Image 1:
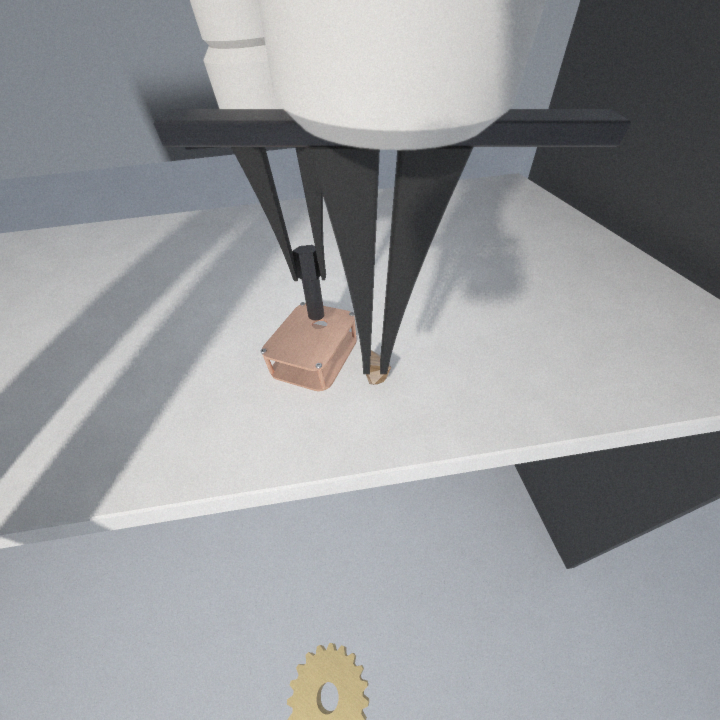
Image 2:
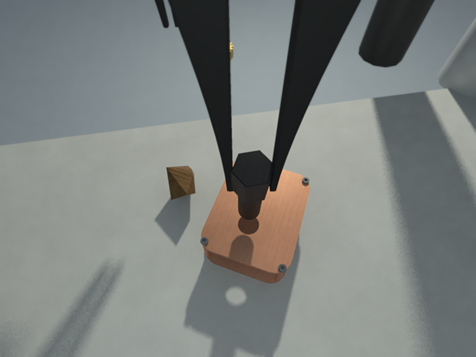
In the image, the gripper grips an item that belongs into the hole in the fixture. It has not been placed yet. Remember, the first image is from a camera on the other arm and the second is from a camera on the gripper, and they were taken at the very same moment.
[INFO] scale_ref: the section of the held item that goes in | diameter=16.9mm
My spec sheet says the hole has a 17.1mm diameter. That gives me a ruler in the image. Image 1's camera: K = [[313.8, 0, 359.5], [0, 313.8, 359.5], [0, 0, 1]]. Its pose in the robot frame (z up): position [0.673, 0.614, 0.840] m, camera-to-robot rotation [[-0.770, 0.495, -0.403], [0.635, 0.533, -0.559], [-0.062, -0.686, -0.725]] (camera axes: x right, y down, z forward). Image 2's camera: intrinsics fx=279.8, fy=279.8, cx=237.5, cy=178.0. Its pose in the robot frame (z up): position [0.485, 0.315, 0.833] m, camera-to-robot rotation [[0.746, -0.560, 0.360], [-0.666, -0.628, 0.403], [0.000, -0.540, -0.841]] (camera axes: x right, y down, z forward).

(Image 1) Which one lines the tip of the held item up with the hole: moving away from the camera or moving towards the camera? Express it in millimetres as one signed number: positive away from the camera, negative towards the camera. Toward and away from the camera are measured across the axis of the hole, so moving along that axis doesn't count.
6
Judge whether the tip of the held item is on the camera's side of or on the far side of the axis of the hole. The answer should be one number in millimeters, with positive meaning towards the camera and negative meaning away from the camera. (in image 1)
6
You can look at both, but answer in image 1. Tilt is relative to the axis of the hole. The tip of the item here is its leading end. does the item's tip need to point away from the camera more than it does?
yes
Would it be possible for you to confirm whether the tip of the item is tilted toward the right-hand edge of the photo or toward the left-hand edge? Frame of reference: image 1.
It is tilted toward the left-hand edge.
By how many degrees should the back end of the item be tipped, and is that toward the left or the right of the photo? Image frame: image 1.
2°, toward the left.
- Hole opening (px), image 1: [319, 323]
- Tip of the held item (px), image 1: [316, 317]
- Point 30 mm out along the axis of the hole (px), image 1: [314, 300]
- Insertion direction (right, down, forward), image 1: [0.06, 0.69, 0.72]
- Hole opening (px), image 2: [248, 224]
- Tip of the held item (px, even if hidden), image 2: [248, 210]
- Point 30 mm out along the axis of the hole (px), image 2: [249, 207]
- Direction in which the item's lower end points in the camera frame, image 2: [0.00, 0.43, 0.90]
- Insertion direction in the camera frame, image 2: [0.00, 0.54, 0.84]
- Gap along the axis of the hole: 14 mm
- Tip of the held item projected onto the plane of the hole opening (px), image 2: [248, 217]
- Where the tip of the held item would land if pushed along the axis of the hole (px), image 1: [318, 327]
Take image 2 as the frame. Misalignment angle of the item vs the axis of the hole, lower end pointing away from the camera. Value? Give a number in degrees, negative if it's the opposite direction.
7
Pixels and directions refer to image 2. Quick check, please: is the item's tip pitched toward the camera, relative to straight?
No
